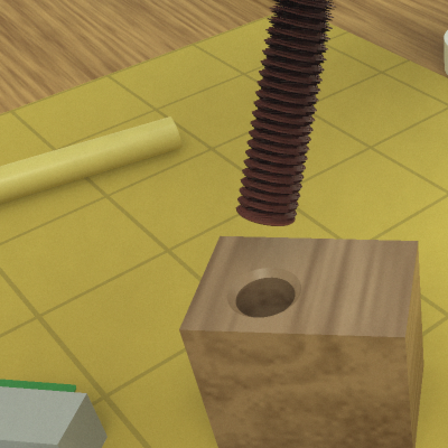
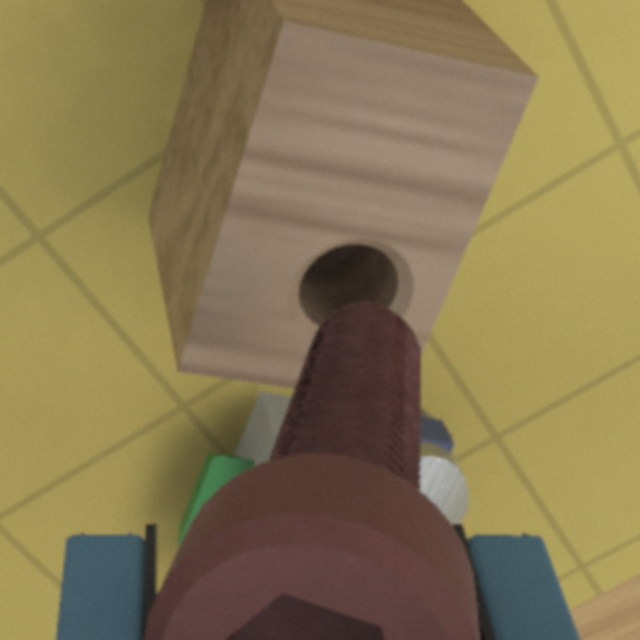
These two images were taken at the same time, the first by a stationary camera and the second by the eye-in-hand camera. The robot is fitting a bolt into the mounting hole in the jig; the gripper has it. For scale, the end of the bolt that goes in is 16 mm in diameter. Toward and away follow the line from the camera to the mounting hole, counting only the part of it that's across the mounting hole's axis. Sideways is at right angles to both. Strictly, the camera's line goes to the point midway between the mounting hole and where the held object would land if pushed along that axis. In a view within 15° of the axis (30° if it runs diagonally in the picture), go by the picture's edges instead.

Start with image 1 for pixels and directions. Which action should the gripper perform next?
Swing the bolt's rear end 20° to the left and 16° toward the viewer, pivoting on its tip. Shift the bolt 4.5 mm to the left and 3.3 mm toward the viewer. Then slide it straight in.

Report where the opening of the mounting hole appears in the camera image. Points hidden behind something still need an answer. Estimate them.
(264, 291)

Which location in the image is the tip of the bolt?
(265, 216)

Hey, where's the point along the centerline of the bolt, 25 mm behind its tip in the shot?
(282, 124)

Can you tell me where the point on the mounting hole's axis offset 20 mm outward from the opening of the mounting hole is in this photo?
(251, 235)

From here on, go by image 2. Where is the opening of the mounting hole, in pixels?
(351, 295)

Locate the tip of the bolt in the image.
(364, 354)

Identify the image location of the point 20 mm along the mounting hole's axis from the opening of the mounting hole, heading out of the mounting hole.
(382, 365)

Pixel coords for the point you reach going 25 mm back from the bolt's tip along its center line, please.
(355, 408)

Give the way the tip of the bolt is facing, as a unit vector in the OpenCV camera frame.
[0.19, -0.23, 0.95]

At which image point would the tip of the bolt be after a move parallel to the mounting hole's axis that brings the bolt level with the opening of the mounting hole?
(330, 274)

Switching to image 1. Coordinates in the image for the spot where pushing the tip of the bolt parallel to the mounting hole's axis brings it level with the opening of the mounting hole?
(278, 280)

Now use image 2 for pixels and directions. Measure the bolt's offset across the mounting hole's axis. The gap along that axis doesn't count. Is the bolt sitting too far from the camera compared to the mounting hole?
No

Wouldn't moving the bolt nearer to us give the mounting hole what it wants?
No

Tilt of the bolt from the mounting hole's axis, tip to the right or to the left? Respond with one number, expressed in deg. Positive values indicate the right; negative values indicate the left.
8

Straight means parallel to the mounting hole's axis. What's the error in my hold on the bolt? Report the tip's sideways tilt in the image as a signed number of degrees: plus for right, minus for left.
8°
